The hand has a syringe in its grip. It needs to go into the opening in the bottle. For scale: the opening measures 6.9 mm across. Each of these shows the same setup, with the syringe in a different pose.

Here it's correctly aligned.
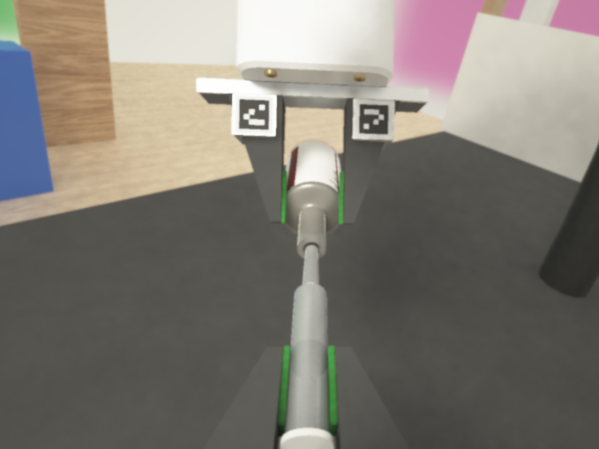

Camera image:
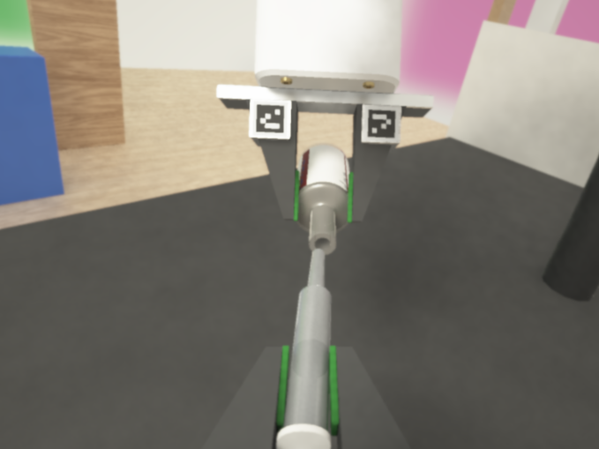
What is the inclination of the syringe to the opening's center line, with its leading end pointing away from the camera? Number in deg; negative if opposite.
1
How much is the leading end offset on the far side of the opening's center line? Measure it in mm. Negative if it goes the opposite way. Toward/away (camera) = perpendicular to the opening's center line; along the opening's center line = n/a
-3.1
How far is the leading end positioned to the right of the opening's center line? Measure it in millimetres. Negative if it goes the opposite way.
-1.6
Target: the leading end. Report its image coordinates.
(318, 253)
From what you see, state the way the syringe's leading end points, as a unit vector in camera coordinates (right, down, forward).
[0.00, -0.53, 0.85]

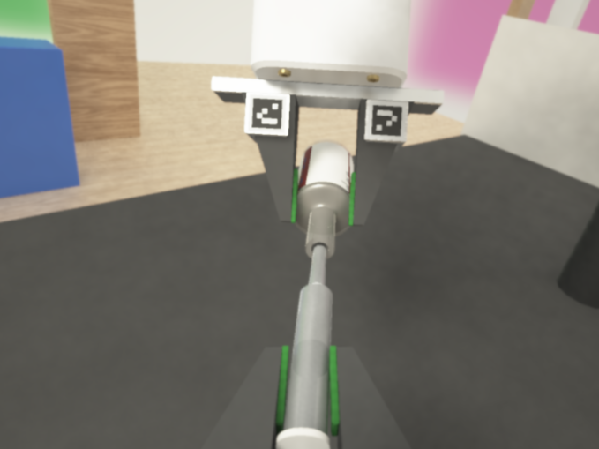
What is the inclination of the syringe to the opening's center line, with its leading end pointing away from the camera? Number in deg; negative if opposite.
0
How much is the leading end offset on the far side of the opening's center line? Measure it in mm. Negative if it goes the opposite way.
0.4
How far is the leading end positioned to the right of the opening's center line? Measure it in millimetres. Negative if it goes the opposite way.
0.0
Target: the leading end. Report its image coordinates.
(319, 250)
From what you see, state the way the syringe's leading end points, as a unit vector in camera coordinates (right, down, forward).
[0.01, -0.56, 0.83]

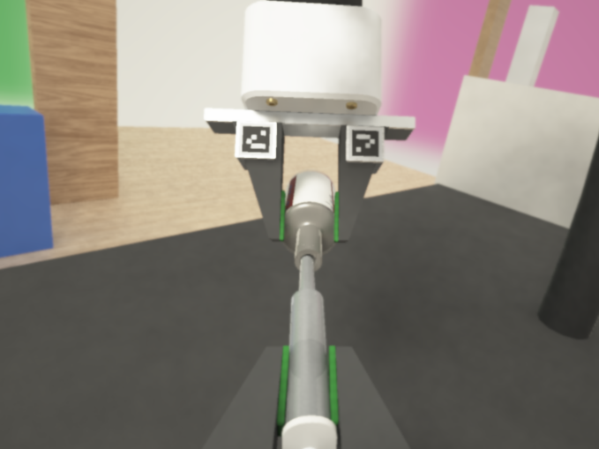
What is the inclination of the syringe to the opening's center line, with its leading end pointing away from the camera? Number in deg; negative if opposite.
-2
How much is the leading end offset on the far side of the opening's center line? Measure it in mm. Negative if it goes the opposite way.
-3.1
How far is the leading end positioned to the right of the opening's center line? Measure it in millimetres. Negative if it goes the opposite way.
-0.6
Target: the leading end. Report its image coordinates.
(306, 260)
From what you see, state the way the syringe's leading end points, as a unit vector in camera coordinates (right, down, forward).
[-0.08, -0.47, 0.88]

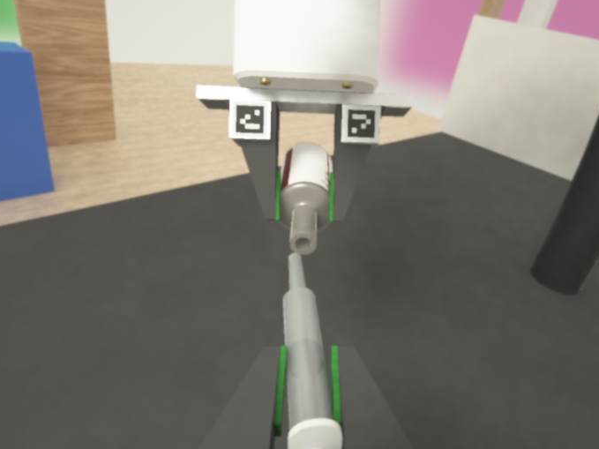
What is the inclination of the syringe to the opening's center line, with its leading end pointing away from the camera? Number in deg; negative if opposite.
5
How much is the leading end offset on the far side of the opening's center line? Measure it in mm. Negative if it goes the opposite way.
-2.3
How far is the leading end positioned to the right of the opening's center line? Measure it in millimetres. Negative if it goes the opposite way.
-3.0
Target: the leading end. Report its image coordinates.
(294, 257)
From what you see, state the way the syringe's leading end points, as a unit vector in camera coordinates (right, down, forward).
[-0.15, -0.50, 0.85]

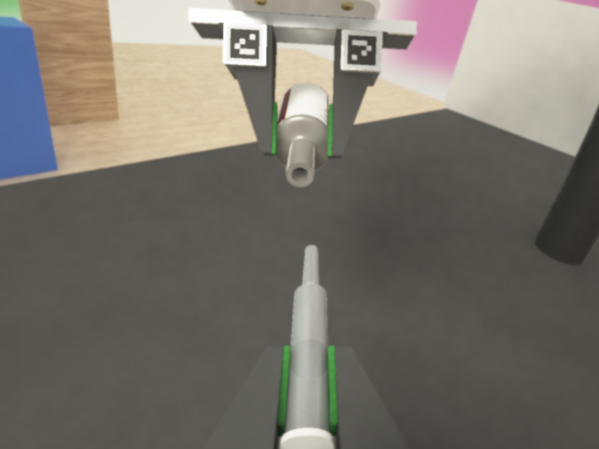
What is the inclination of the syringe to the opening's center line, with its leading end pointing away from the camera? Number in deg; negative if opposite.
2
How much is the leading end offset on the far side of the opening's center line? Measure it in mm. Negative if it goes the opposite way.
20.1
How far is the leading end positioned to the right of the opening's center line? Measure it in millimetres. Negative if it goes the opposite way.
6.6
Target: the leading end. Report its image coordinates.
(311, 250)
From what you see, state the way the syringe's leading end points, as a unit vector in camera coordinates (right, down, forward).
[-0.04, -0.56, 0.83]

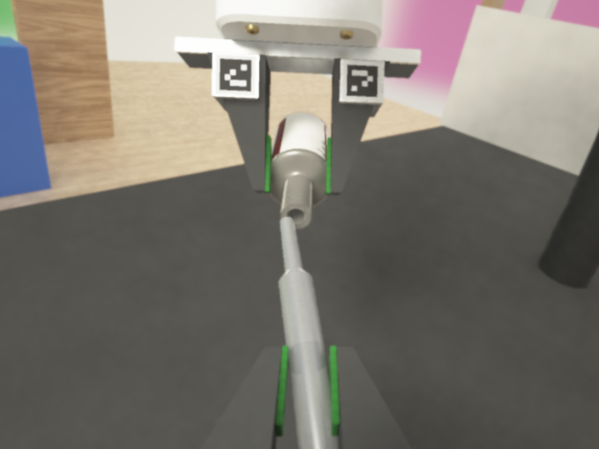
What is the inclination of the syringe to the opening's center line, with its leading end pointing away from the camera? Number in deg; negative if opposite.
-17
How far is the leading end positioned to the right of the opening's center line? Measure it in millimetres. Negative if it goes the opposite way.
-3.2
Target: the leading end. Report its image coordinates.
(286, 220)
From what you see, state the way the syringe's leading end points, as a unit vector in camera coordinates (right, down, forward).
[-0.19, -0.78, 0.59]
